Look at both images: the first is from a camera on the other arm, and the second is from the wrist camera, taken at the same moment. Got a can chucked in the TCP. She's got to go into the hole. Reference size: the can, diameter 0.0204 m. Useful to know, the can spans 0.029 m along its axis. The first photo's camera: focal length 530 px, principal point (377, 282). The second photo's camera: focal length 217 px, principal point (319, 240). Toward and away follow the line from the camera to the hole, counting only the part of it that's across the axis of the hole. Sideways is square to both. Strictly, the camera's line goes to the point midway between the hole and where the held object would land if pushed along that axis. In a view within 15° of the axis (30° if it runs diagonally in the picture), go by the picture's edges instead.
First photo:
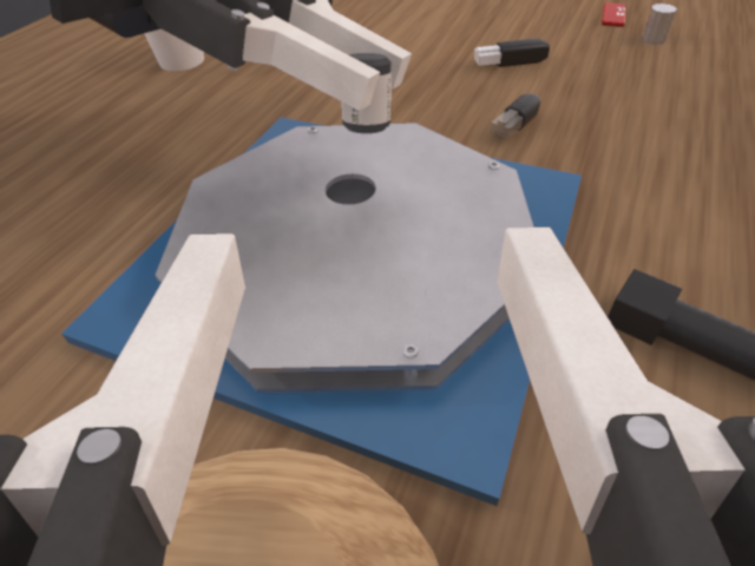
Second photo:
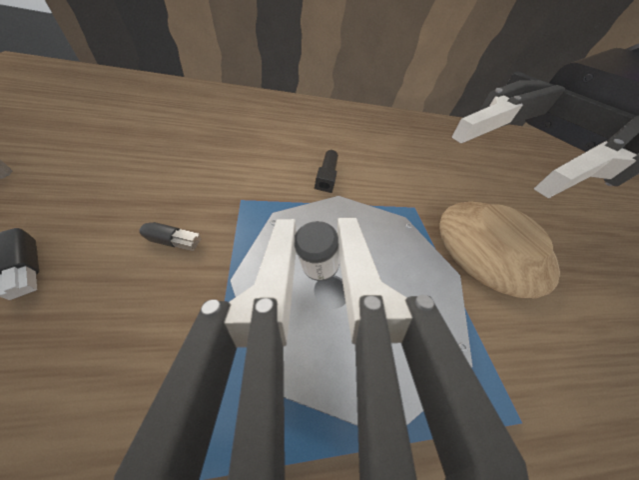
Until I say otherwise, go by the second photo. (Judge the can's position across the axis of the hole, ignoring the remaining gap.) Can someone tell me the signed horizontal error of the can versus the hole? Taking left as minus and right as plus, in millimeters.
-11.7 mm
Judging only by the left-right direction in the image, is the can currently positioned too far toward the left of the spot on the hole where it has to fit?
Yes
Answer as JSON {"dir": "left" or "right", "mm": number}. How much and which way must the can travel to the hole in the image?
{"dir": "right", "mm": 11.7}
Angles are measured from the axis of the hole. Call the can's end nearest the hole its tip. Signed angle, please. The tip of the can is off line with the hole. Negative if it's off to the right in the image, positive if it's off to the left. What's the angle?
-12°
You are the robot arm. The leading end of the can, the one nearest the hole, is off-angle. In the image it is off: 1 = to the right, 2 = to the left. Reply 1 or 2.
1
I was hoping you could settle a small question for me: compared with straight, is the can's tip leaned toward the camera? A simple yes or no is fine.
No
